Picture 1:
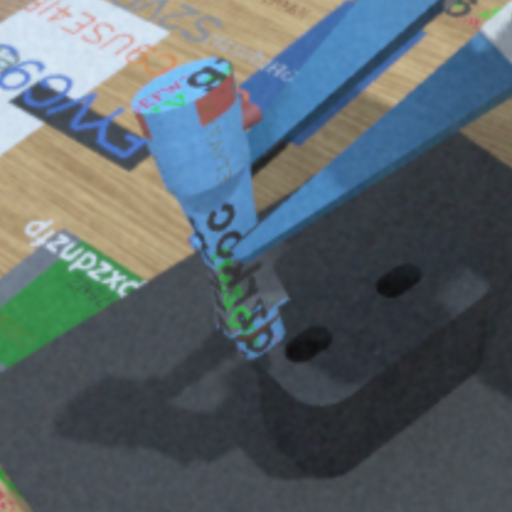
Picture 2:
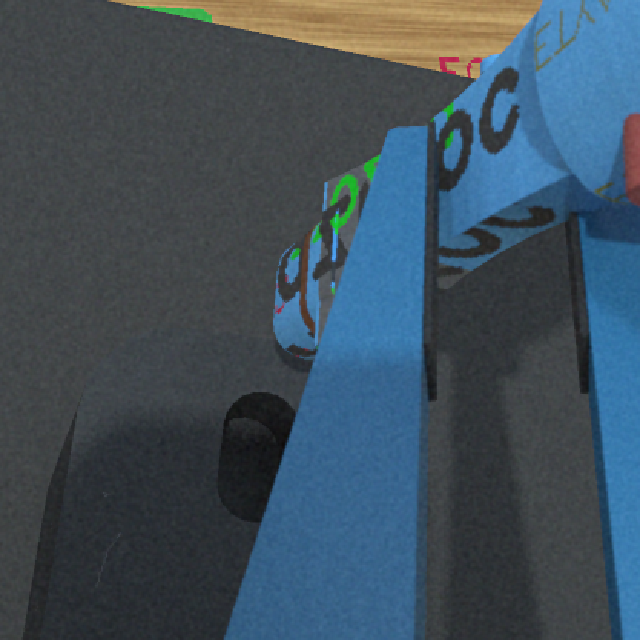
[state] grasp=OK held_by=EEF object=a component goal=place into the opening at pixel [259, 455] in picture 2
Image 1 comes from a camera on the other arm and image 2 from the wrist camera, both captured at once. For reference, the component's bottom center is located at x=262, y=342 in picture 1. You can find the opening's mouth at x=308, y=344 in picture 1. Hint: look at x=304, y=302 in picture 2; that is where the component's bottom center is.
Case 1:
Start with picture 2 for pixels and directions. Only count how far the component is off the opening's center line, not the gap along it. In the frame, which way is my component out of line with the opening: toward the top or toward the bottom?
top

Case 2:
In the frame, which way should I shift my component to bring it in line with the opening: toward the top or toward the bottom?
bottom

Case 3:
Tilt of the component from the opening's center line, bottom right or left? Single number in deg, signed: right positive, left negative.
-12

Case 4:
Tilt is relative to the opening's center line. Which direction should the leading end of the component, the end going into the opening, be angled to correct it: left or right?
right

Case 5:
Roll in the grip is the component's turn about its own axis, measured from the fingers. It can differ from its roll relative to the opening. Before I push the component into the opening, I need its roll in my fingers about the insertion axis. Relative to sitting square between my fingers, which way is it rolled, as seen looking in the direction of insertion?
Clockwise
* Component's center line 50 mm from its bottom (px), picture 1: x=207, y=167
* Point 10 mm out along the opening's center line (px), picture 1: x=305, y=318
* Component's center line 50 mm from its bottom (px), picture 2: x=612, y=75
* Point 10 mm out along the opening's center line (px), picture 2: x=282, y=428
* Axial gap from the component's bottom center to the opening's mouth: 0.011 m
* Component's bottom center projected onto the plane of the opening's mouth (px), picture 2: x=278, y=339
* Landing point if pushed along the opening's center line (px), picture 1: x=266, y=370
